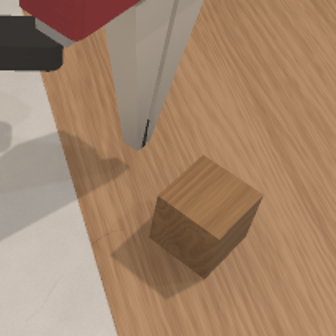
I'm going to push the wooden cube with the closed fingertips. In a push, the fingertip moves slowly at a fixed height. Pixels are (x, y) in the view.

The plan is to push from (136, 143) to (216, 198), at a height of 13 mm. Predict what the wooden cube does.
It slides, and turns clockwise by about 25° (seen from above).
